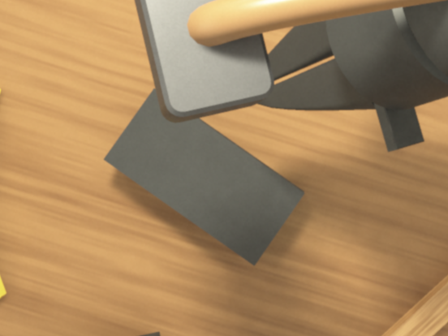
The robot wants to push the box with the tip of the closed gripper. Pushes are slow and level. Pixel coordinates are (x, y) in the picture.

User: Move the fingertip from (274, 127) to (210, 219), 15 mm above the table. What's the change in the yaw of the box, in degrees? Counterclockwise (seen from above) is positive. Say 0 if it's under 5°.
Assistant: -41
